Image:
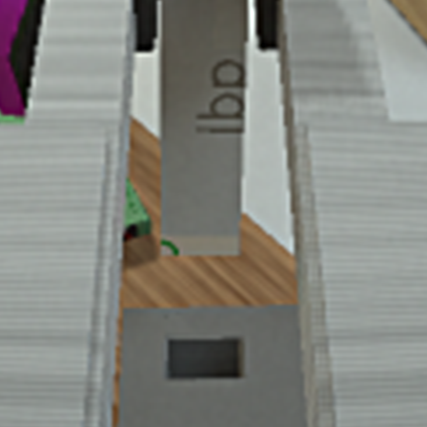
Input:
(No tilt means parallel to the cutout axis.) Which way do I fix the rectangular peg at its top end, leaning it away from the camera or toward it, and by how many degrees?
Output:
Toward the camera, 9°
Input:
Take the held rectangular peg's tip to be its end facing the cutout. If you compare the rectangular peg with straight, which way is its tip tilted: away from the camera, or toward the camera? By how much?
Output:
Toward the camera, 9 degrees
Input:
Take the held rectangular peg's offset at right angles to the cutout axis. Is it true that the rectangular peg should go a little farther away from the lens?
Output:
No
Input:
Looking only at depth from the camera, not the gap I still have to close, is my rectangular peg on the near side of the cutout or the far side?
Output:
It's on the far side.
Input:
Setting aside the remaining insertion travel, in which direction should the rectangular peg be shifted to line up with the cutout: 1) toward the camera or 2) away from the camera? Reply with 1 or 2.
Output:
1
